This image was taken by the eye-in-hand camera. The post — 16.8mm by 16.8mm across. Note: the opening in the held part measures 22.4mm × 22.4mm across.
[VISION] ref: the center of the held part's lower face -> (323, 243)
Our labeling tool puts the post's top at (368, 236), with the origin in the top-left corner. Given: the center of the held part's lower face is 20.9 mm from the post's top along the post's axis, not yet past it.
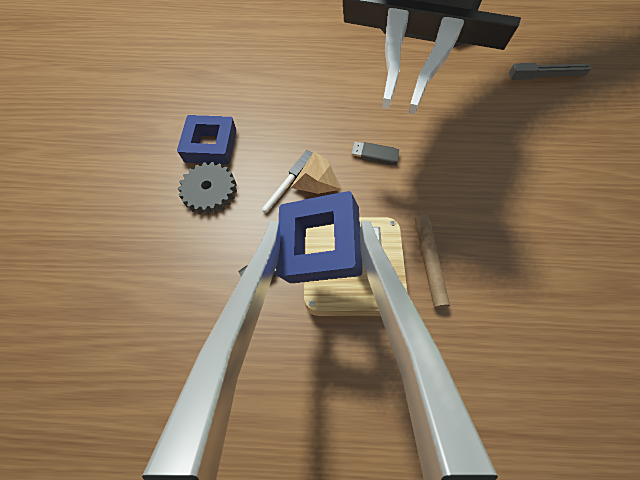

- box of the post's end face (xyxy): [358, 227, 379, 246]
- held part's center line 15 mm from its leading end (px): (314, 233)
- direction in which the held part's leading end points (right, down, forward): [0.35, 0.37, 0.86]
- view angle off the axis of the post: 26°
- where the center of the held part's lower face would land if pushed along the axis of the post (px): (323, 256)
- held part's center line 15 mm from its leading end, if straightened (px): (324, 232)
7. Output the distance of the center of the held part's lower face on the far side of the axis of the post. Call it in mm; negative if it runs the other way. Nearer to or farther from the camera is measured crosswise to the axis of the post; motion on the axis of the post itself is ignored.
-19.7
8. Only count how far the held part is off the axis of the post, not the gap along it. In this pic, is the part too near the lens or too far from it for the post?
Too near
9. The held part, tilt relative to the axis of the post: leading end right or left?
right
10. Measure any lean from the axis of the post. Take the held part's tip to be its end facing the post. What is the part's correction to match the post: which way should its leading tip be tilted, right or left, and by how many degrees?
Left, 20 degrees
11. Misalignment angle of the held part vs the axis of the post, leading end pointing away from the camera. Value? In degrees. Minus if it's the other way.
5
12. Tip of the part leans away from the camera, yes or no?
Yes
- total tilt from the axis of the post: 20°
